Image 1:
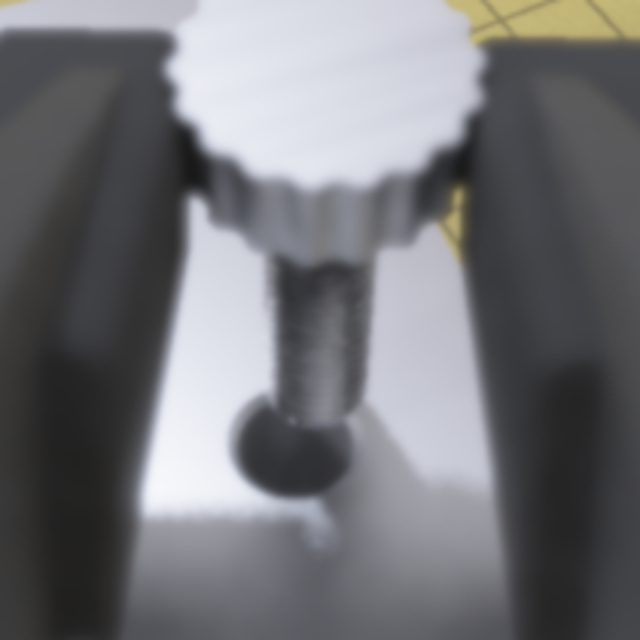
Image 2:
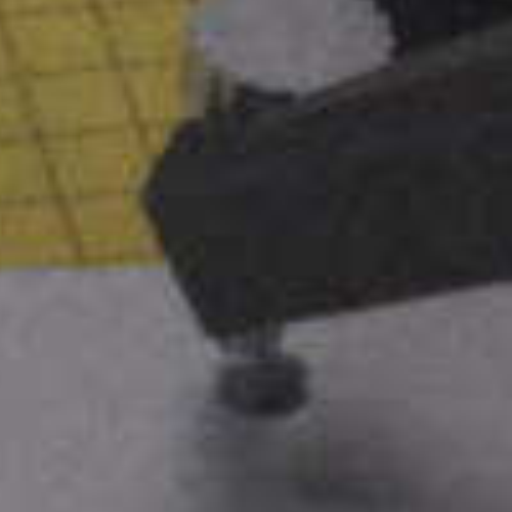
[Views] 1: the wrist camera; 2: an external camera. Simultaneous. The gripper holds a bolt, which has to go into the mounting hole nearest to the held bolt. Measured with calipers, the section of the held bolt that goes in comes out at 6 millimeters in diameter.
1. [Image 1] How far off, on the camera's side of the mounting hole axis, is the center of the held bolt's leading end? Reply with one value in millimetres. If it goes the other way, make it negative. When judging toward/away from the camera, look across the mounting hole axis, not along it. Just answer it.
-2.1

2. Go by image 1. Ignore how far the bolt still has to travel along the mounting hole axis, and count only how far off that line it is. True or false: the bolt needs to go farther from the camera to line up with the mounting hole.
False

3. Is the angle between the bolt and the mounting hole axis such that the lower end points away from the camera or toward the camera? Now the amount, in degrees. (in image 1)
Away, 3 deg

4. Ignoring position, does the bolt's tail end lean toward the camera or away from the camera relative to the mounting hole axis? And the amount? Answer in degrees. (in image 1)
Toward, 3 deg
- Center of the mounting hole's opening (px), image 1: (295, 441)
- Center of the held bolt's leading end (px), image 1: (316, 385)
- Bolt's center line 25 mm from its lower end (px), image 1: (326, 100)
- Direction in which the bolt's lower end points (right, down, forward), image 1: [-0.03, 0.63, 0.77]
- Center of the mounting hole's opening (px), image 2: (262, 383)
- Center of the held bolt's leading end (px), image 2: (241, 340)
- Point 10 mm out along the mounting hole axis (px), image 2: (272, 275)
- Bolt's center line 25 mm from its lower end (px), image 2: (286, 62)
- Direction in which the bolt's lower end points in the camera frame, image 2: [-0.03, 0.67, 0.74]
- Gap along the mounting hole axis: 2.5 mm
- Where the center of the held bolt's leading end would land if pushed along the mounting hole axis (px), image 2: (238, 367)
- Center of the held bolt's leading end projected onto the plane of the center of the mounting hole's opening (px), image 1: (315, 410)

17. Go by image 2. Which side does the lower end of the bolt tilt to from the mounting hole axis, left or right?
Left

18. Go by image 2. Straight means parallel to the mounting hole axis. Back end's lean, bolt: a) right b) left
a
